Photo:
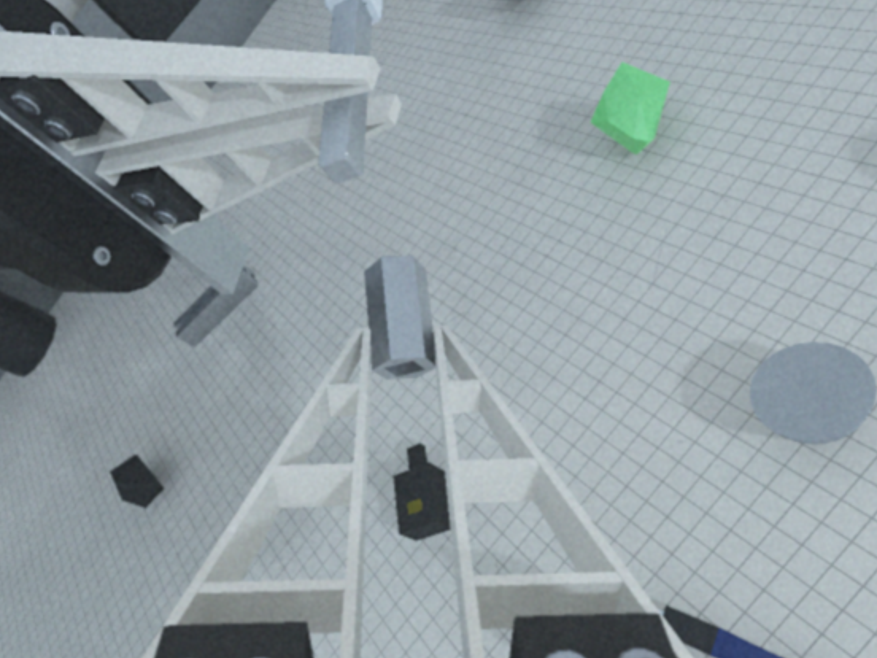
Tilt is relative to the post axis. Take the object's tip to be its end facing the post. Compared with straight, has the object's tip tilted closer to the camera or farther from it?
Closer to the camera.
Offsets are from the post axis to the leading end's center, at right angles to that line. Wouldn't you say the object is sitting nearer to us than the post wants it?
No
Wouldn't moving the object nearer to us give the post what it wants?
Yes
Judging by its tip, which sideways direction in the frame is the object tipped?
Left
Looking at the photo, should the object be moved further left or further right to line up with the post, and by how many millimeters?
Further left, 11.8 mm
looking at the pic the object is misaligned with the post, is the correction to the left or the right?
to the left
